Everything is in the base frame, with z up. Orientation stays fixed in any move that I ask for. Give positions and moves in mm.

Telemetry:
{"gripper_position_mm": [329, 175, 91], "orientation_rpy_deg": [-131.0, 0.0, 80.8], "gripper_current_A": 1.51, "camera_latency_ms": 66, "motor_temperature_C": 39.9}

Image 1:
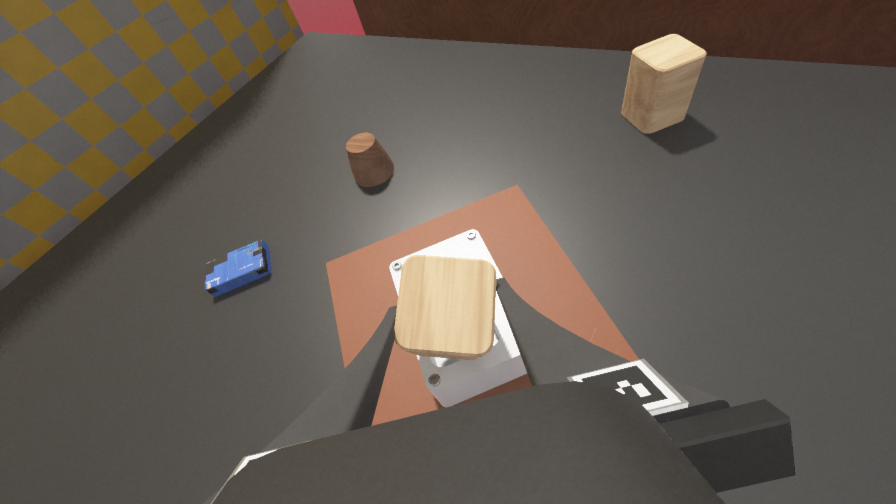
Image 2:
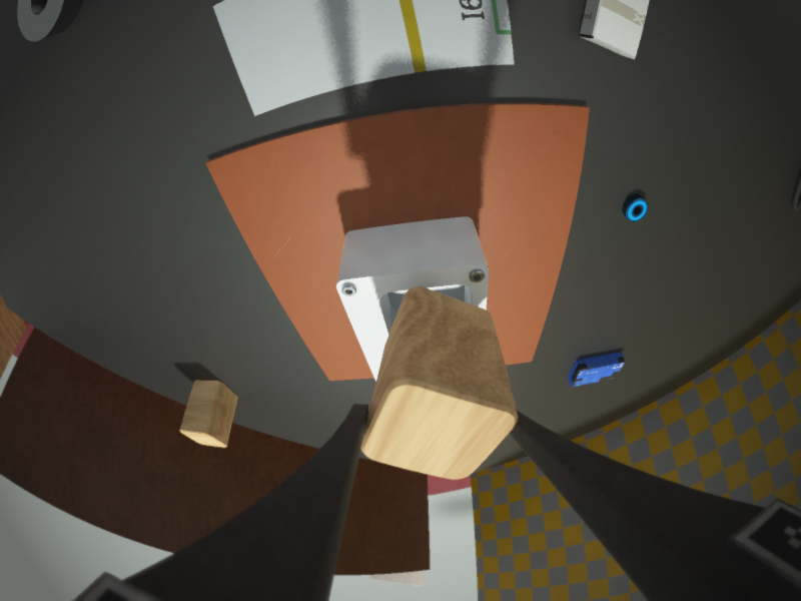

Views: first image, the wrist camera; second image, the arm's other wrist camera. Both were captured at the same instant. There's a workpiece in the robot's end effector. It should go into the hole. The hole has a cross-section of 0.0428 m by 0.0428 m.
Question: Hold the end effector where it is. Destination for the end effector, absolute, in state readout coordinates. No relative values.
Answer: [329, 175, 91]
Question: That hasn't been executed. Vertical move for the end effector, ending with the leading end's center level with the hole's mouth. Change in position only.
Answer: [0, 0, -11]
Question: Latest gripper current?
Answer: 1.51 A
